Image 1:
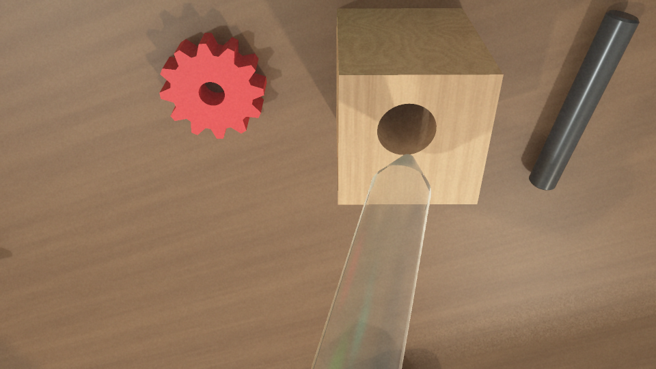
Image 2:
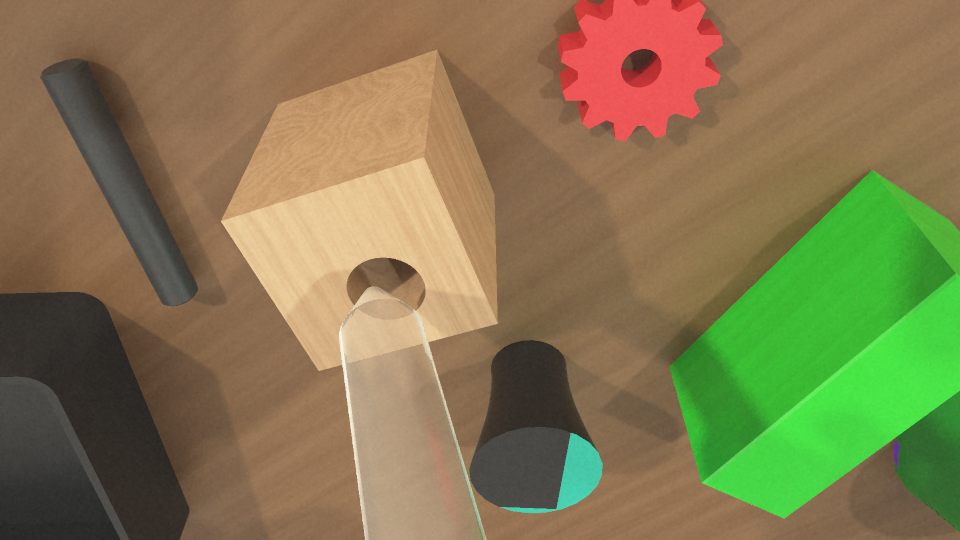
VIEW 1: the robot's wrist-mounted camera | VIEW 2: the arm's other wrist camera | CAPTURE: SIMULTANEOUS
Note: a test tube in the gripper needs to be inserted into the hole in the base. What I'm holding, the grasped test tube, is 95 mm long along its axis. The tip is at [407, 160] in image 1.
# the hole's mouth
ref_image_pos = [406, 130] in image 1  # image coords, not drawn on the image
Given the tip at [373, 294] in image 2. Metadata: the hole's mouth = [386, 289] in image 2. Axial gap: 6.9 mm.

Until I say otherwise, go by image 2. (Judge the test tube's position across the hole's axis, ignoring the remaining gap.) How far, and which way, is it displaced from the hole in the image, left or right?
2.2 mm left

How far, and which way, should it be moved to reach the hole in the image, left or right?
2.2 mm right

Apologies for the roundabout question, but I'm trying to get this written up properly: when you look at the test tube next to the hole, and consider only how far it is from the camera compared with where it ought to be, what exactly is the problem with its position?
It's too close to the camera

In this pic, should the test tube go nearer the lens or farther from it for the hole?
Farther

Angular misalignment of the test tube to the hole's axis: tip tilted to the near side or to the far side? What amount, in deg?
far side, 9°

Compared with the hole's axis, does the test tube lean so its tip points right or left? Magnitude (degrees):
left, 12°

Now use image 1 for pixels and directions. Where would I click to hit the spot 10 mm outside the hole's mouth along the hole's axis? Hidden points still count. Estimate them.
[411, 151]

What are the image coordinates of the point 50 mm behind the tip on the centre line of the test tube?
[369, 318]

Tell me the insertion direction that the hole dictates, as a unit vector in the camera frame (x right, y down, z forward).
[0.00, -0.59, 0.81]

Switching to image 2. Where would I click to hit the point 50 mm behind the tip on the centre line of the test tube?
[417, 503]

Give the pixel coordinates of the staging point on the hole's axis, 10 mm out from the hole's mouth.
[380, 324]

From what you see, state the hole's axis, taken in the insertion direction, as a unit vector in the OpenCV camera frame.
[0.00, -0.60, 0.80]

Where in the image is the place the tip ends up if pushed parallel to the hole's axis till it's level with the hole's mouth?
[377, 271]

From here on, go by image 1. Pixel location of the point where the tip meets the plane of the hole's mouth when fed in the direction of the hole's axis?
[404, 145]
